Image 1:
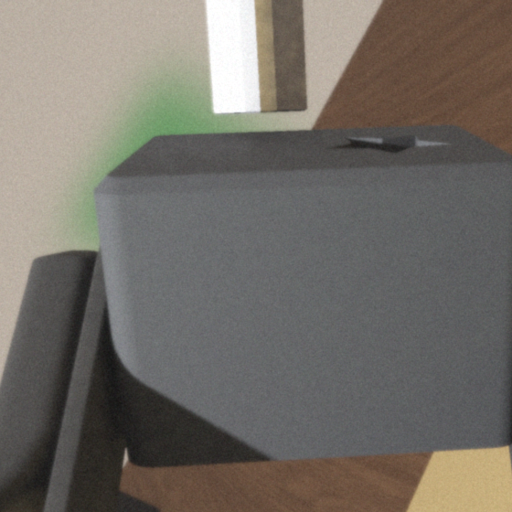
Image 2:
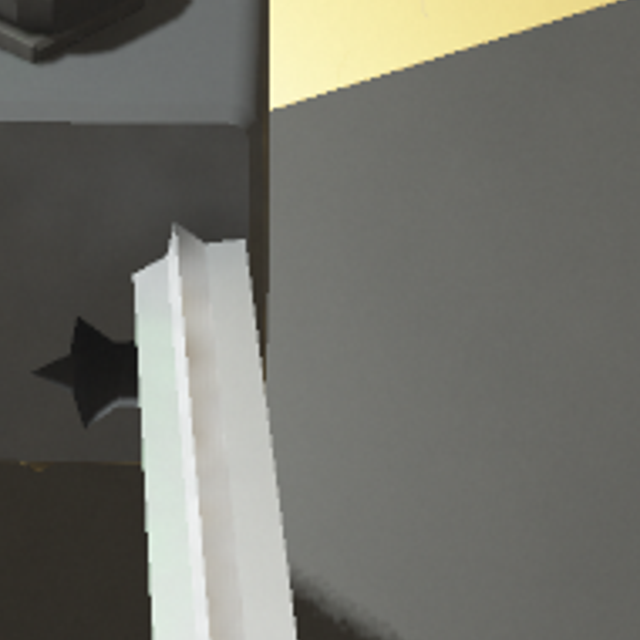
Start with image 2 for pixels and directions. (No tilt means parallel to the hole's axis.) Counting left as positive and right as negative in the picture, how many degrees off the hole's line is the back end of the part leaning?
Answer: -5°
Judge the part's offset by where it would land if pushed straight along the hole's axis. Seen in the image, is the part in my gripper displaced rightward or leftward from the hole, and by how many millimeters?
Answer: Rightward, 6.5 mm
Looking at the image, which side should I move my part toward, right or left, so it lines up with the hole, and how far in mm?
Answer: Left, 6.5 mm
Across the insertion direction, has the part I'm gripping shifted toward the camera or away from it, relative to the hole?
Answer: It has shifted toward the camera.
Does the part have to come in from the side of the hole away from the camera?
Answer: No
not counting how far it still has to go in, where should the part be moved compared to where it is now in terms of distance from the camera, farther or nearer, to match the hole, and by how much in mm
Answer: farther, 12.7 mm
